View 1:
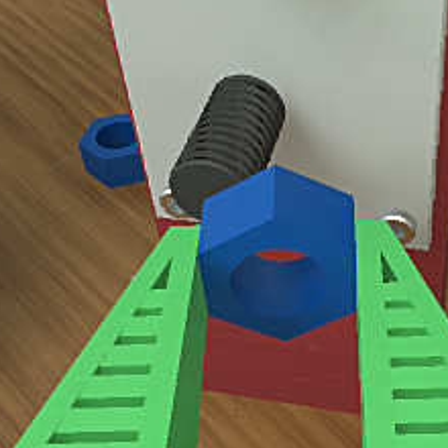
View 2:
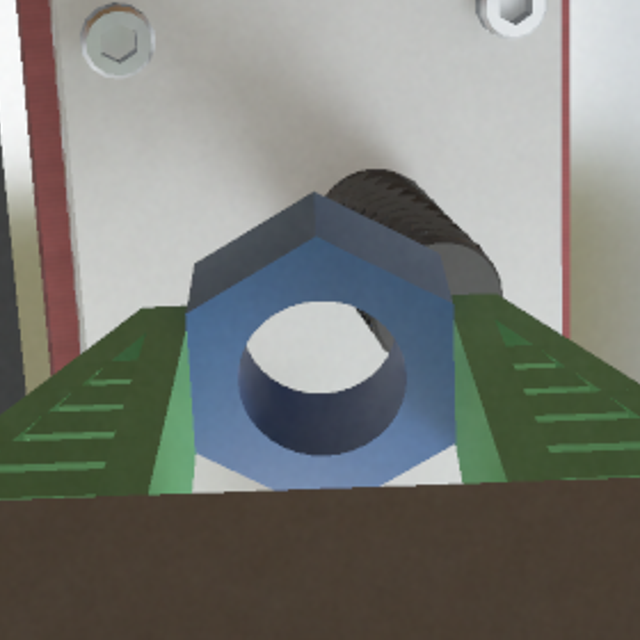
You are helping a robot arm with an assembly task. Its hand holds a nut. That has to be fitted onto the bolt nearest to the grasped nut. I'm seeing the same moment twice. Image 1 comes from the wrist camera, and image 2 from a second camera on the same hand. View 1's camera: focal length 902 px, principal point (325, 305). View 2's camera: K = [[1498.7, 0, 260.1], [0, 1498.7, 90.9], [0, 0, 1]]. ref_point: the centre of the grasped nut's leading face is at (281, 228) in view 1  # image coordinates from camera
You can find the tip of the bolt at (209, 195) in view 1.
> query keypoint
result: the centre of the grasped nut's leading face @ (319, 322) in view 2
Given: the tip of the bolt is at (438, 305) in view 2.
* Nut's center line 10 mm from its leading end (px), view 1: (279, 283)
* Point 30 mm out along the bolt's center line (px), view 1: (132, 367)
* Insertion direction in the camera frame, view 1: [0.21, -0.73, 0.65]
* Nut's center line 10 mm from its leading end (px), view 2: (322, 378)
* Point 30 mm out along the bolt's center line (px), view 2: (585, 480)
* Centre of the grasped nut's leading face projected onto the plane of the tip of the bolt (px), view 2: (310, 307)
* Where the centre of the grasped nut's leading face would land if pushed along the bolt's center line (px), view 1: (287, 212)
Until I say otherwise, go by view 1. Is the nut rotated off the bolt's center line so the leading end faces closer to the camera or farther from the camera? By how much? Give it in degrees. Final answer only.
5° farther
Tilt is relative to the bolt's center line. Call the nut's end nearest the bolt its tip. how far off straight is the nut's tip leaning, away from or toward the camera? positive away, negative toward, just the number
+5°
